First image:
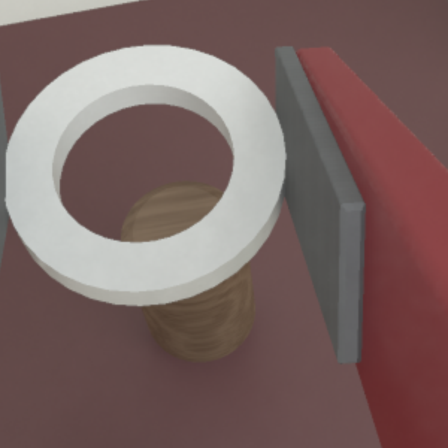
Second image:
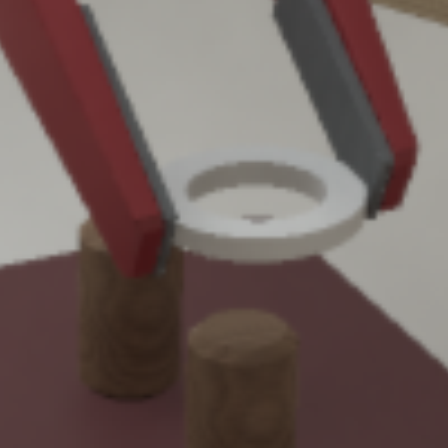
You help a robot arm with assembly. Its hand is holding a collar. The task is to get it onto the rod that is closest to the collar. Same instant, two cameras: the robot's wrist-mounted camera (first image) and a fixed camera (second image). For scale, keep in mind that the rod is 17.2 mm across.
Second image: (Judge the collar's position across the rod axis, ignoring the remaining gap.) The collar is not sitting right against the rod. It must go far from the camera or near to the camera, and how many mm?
Near to the camera, by 2.7 mm.
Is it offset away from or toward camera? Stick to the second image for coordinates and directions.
Away
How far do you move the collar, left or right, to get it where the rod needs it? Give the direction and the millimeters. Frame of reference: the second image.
1.4 mm left
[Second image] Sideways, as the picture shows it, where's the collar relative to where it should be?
Too far right
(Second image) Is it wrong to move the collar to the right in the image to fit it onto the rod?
Yes
